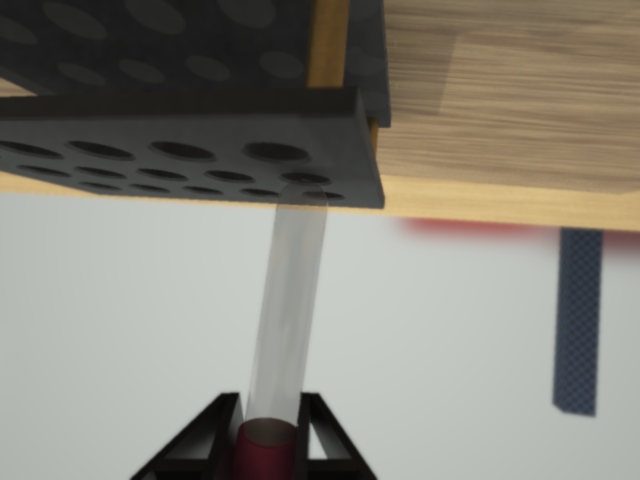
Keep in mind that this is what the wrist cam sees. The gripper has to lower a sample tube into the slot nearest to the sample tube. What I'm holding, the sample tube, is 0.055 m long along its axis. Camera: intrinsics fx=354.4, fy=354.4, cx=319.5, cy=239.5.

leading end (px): [306, 180]
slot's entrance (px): [305, 180]
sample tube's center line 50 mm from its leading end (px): [267, 449]
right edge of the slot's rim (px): [329, 182]
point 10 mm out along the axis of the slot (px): [300, 228]
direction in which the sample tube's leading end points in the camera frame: [0.14, -0.99, 0.06]
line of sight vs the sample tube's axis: 78°
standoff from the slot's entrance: 1 mm
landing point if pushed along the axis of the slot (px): [306, 174]
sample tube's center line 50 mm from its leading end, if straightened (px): [281, 451]
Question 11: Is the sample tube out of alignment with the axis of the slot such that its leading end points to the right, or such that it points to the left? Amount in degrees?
right, 3°
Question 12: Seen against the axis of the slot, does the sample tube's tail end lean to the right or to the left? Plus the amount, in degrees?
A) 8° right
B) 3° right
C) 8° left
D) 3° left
D
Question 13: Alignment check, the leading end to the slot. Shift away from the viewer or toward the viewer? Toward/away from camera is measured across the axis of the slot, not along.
away
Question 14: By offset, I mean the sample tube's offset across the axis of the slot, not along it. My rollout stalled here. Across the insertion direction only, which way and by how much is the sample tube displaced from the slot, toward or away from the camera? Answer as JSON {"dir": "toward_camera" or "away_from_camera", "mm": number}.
{"dir": "toward_camera", "mm": 5}
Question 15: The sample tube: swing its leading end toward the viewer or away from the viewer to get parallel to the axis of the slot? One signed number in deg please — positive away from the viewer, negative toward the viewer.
0
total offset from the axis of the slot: 5 mm
